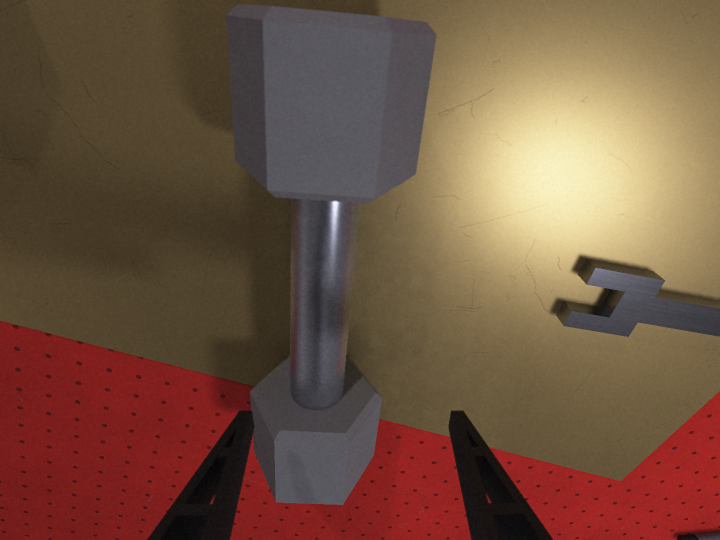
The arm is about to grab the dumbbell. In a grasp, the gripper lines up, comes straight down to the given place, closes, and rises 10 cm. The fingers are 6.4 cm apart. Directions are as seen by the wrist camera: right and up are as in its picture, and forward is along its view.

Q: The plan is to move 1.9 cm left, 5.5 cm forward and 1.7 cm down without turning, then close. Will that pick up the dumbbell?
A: No

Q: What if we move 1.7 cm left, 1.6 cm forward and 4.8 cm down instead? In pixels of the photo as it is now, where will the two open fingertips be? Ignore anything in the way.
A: (218, 536) and (394, 535)

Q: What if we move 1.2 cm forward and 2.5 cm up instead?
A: (261, 336) and (442, 336)
